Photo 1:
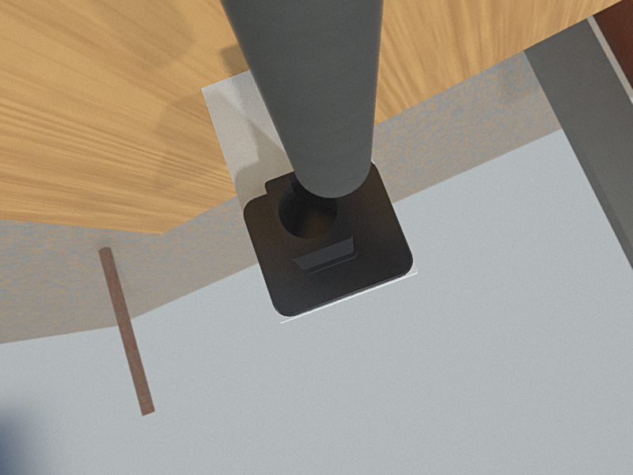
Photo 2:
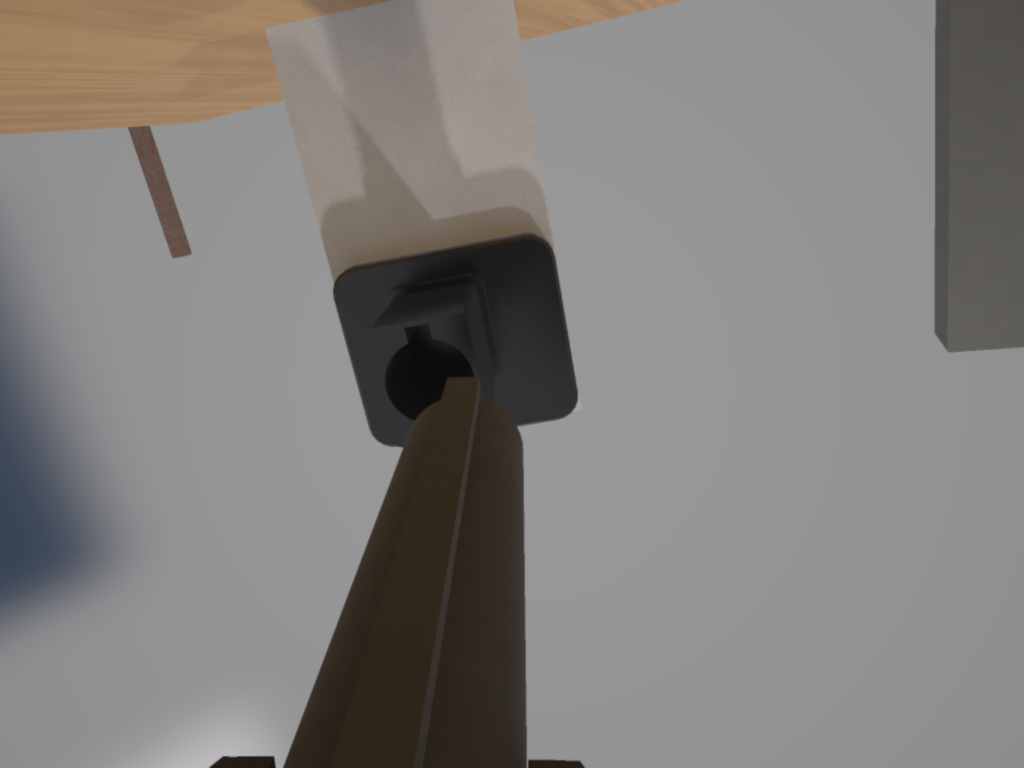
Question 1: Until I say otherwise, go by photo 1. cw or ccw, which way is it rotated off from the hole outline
cw
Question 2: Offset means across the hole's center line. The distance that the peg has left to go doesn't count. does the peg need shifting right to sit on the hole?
no
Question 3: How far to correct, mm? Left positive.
11.5 mm
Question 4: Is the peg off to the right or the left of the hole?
It's off to the right.
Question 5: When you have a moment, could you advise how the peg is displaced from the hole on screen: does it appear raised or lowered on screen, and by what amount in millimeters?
Raised, 3.5 mm
